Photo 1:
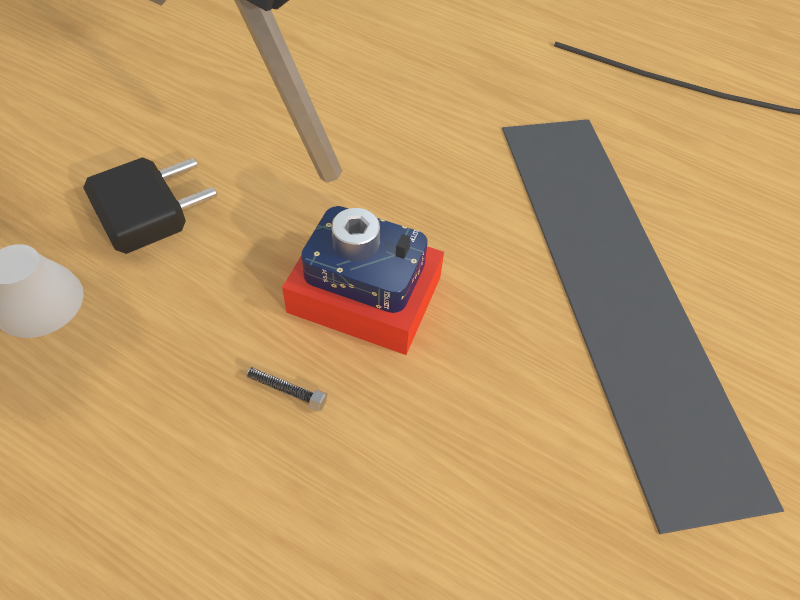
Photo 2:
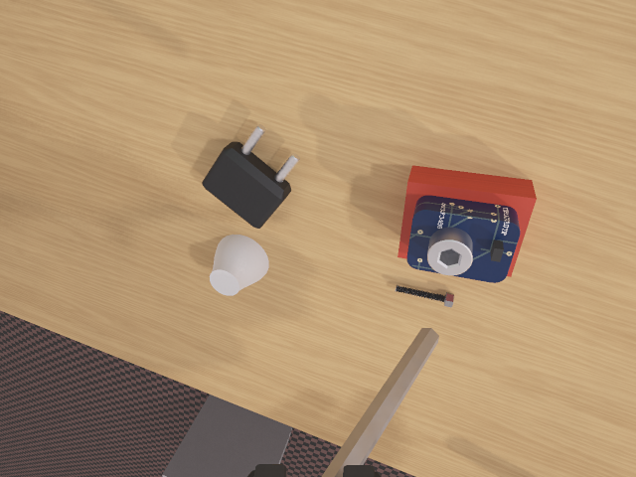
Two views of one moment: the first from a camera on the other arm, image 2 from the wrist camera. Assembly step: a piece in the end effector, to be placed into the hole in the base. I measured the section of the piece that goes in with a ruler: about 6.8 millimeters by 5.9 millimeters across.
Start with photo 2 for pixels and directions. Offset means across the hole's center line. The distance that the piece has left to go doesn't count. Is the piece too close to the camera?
No.

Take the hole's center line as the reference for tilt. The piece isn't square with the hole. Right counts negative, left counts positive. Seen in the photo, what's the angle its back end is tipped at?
18.7°

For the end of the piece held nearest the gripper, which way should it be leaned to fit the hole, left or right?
right

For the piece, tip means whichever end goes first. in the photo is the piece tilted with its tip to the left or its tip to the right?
right

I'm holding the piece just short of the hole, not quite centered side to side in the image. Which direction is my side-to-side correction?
Rightward.

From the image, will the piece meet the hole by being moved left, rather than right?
No

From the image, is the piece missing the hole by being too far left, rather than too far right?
Yes
